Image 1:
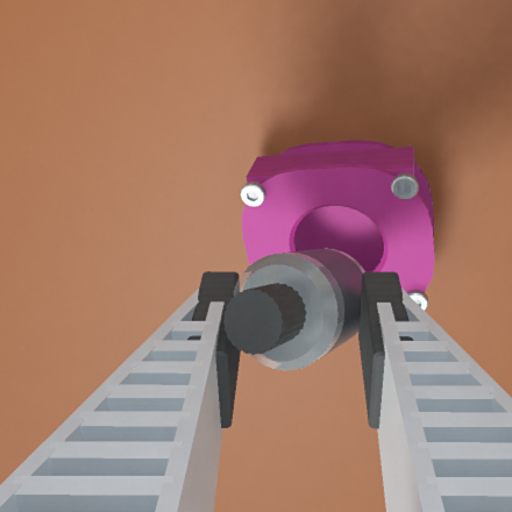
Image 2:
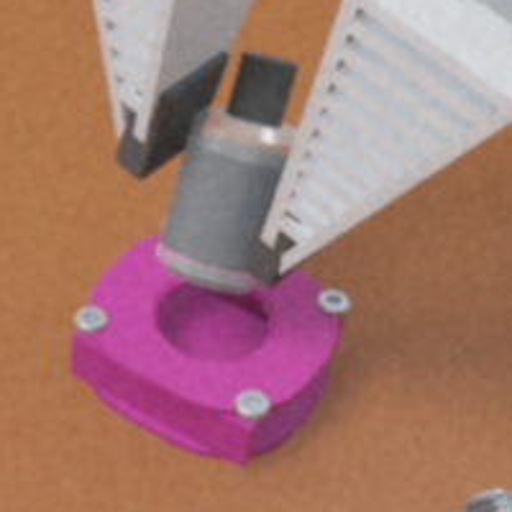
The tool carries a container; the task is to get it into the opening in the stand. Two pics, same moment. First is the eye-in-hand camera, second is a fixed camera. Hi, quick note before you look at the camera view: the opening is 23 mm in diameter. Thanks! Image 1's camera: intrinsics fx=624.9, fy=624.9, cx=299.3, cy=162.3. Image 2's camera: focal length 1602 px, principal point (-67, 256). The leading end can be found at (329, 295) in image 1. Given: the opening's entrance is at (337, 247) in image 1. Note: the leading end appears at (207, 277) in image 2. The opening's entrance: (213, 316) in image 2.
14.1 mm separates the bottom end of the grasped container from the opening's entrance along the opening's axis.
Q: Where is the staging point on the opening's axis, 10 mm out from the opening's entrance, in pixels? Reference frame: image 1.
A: (332, 270)

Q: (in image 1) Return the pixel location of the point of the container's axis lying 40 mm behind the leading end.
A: (262, 318)

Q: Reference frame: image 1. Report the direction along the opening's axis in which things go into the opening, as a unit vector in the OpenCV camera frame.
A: [0.18, -0.44, 0.88]

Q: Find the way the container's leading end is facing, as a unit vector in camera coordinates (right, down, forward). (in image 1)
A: [0.34, 0.10, 0.94]

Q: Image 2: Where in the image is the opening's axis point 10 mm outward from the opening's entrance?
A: (218, 282)

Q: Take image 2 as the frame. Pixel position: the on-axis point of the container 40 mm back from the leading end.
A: (264, 79)

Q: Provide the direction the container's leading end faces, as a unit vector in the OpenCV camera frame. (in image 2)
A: [-0.23, 0.94, 0.26]

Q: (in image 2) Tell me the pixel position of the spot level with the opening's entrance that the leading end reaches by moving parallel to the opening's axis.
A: (200, 326)

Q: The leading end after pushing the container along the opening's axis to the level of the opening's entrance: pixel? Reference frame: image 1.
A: (337, 260)

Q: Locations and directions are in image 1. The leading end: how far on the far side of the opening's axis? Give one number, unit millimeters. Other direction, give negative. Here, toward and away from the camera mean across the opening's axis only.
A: 4

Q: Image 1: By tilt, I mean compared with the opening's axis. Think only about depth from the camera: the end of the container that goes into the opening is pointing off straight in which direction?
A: Away from the camera

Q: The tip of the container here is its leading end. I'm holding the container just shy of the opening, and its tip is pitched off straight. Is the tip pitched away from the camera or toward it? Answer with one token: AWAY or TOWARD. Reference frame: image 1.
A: AWAY

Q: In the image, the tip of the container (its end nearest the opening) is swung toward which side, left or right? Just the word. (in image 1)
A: right

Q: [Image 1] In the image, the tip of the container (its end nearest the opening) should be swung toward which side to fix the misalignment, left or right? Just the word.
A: left

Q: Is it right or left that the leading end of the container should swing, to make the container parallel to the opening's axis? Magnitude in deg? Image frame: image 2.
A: Right, 7°

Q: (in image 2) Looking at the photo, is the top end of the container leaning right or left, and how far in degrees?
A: Right, 7°

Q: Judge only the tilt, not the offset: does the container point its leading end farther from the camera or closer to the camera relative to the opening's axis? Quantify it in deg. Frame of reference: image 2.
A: Closer, 32°

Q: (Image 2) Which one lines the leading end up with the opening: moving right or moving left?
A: Right
